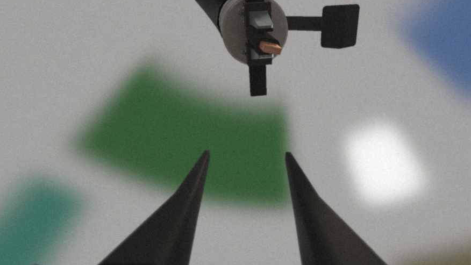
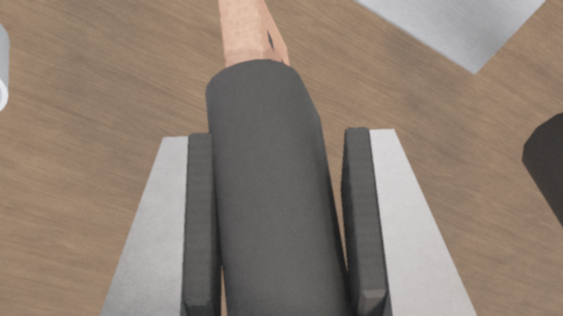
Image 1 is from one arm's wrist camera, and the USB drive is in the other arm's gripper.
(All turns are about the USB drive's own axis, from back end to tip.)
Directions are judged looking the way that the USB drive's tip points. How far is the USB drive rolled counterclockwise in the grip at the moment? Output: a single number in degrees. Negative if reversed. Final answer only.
+16
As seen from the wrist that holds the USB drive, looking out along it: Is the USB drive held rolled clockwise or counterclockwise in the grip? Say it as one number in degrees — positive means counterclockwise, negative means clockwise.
+16
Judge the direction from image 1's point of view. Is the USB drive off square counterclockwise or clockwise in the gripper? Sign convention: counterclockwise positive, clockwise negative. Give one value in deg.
-16
